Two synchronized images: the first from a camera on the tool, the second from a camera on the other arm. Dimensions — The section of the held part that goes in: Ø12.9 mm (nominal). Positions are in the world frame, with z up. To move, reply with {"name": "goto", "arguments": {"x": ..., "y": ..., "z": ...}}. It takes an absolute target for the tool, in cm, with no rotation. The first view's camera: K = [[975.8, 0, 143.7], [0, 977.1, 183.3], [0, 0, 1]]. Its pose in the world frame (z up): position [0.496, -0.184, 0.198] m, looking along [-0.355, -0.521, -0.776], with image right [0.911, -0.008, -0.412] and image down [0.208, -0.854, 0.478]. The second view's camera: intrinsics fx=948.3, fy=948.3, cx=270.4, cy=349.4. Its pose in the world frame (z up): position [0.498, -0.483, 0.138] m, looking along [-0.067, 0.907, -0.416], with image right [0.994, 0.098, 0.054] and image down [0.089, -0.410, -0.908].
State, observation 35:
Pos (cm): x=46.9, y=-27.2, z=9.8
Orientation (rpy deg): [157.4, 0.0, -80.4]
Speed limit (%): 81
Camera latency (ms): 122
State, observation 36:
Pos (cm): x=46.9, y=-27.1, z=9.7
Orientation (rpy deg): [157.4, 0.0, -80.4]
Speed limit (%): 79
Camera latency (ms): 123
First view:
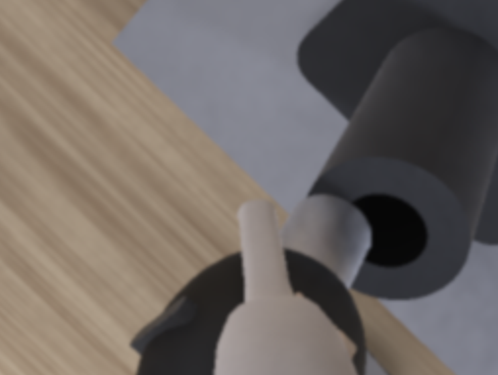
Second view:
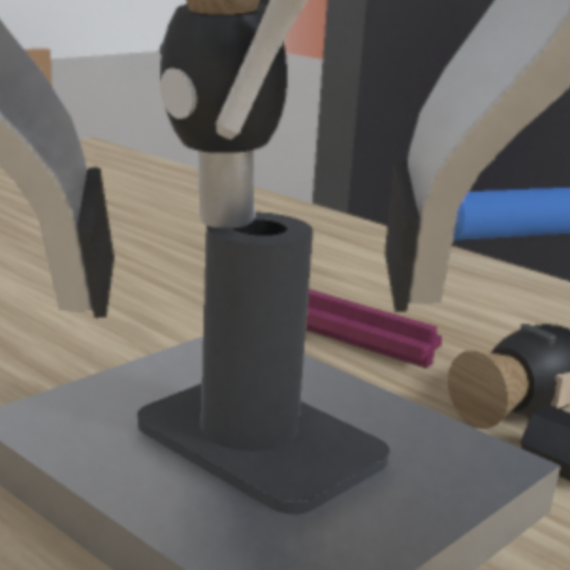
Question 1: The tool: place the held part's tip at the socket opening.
{"name": "goto", "arguments": {"x": 47.7, "y": -27.1, "z": 9.5}}
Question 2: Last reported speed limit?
79%
